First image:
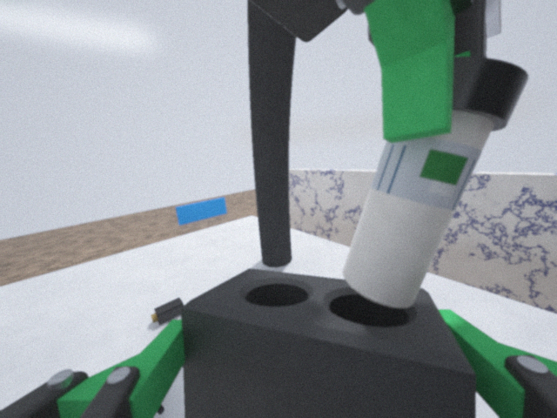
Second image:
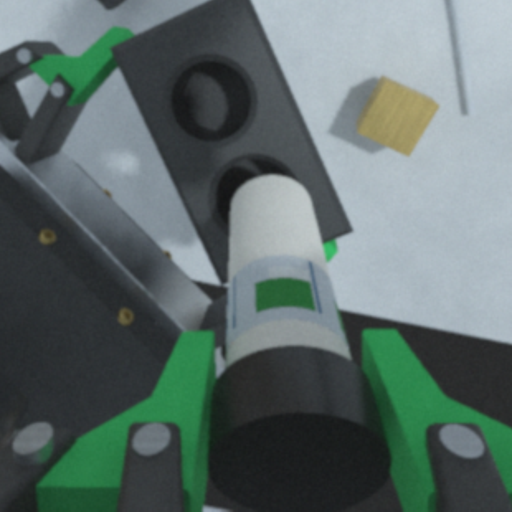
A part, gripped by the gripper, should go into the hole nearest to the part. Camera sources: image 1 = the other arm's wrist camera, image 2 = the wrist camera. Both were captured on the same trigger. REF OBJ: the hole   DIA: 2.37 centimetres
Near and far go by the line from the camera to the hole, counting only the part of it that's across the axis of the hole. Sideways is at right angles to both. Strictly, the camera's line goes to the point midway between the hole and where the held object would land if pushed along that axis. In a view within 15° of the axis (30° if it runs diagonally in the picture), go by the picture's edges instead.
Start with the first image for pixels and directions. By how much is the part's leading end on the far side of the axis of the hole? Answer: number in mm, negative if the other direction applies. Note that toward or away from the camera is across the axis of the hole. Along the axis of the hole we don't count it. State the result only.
3.8
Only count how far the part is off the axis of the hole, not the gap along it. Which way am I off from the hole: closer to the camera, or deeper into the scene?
Deeper into the scene.
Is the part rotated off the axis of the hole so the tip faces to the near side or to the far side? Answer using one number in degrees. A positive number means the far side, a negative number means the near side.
6.8
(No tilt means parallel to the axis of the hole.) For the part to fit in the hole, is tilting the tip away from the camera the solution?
No
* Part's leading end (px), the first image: [375, 286]
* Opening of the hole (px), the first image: [366, 303]
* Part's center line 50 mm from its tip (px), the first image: [435, 131]
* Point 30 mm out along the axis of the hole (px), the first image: [365, 210]
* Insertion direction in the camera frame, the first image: [0.02, 1.00, 0.03]
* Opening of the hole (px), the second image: [254, 199]
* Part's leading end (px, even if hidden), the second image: [270, 207]
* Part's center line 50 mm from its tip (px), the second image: [289, 383]
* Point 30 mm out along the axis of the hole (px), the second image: [254, 239]
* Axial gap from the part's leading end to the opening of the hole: 4.5 mm
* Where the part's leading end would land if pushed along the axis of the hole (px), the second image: [270, 202]
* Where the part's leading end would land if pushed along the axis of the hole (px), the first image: [375, 299]
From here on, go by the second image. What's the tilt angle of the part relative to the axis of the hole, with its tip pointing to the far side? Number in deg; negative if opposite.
-19.4
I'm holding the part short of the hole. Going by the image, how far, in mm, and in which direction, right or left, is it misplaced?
4.5 mm, right
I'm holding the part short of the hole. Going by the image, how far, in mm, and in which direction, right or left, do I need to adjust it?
4.5 mm, left
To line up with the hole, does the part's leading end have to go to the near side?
Yes
